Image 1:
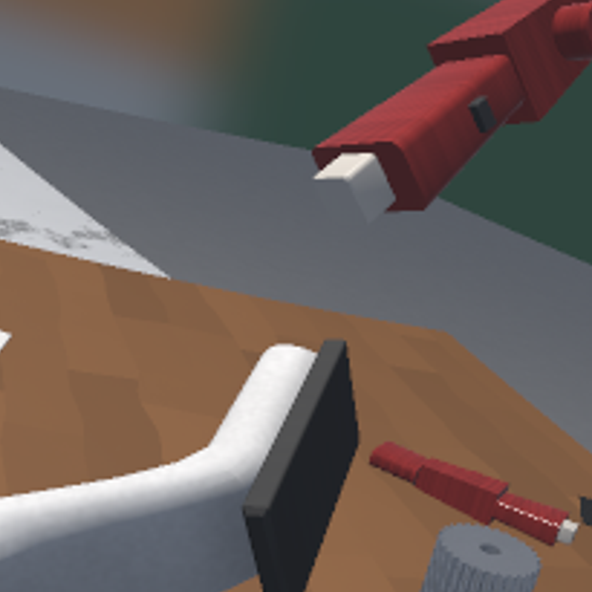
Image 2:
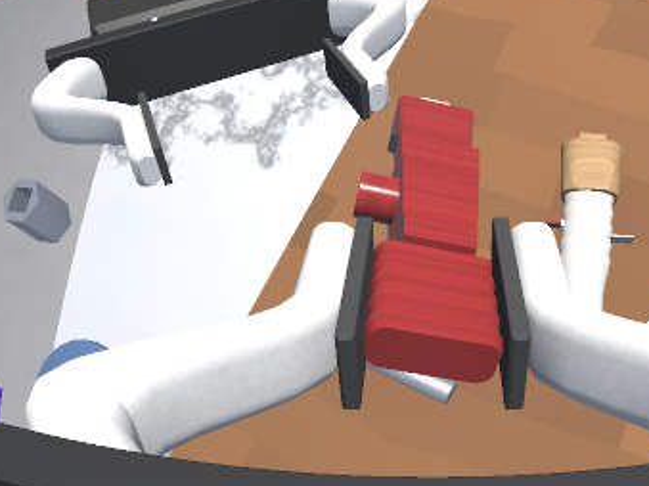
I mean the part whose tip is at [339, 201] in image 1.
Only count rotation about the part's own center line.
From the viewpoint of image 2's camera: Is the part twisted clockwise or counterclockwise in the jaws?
Clockwise
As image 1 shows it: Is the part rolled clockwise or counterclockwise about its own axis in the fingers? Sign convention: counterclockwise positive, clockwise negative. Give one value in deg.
13
